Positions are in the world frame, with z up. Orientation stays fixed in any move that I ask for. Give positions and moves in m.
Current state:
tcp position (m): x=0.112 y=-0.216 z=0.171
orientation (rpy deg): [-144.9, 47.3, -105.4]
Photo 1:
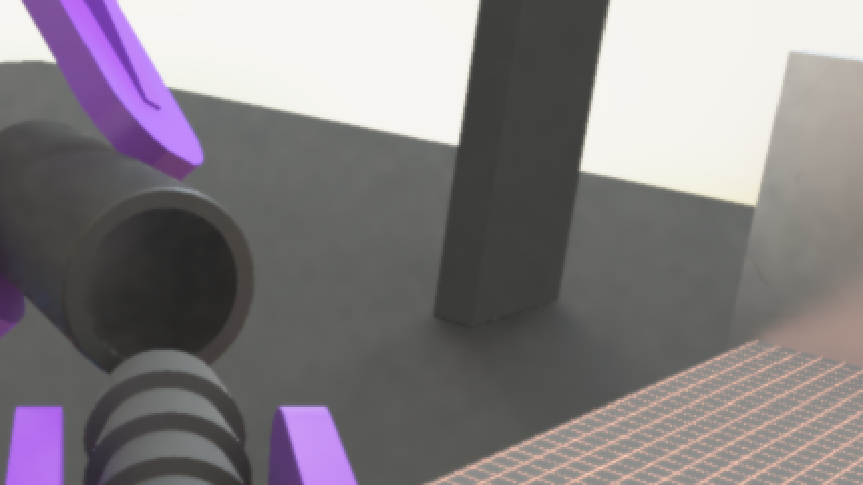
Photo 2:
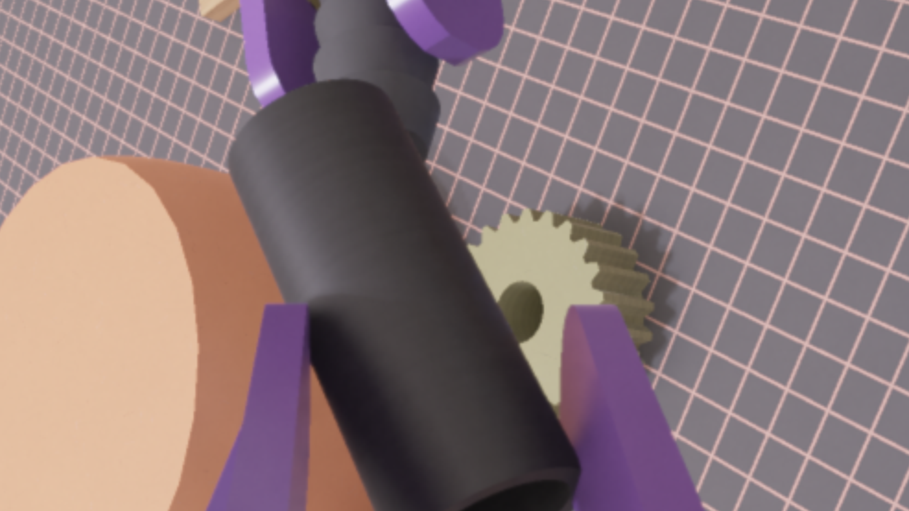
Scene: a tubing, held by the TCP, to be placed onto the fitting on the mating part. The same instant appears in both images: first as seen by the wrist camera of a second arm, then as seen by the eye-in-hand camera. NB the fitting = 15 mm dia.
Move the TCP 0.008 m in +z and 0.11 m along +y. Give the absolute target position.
x=0.112 y=-0.106 z=0.179

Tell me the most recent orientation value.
[-144.9, 47.3, -105.4]
